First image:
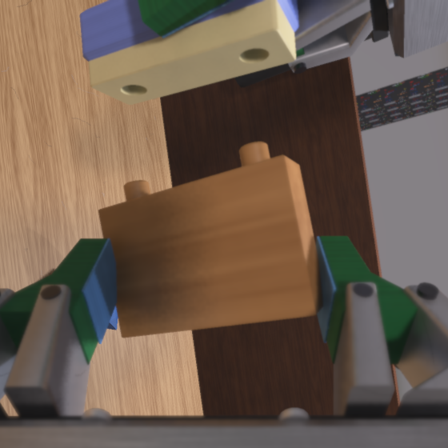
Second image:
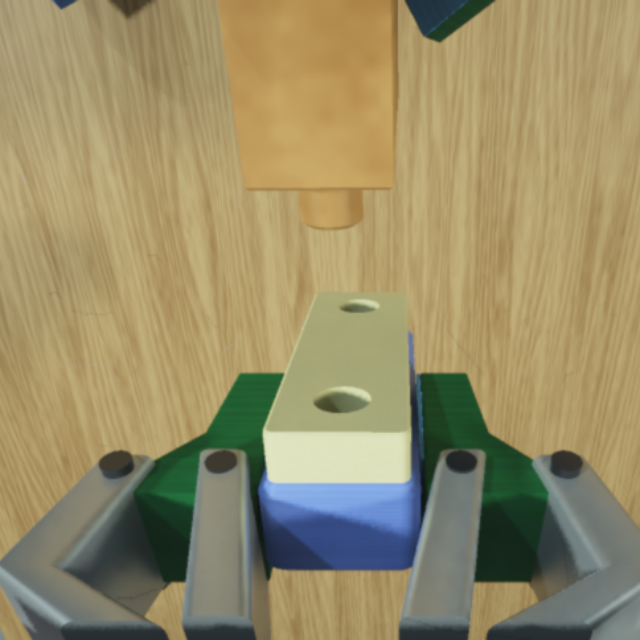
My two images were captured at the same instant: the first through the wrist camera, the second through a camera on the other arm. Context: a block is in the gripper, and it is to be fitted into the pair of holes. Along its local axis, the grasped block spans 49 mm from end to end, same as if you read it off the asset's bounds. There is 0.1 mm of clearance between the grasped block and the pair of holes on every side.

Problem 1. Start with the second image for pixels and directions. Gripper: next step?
Tilt the block's back end 7° further from the camera, pivoting on its leading end. Shift the block 0.0025 m nearer to the camera. Then push it straight in.
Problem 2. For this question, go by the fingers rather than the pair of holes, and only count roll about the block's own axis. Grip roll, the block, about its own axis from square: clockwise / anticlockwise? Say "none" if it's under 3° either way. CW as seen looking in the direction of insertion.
anticlockwise
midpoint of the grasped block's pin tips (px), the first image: (190, 165)
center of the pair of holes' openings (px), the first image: (189, 74)
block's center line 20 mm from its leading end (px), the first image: (202, 229)
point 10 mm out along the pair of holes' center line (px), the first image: (192, 107)
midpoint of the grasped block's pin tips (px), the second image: (345, 178)
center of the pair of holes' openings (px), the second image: (351, 344)
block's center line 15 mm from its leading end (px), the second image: (339, 71)
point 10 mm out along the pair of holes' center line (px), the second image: (349, 289)
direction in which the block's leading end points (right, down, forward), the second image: [0.01, 0.82, 0.57]
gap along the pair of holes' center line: 0.0275 m
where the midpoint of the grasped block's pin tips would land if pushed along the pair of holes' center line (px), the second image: (350, 339)
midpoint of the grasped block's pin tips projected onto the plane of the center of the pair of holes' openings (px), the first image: (183, 76)
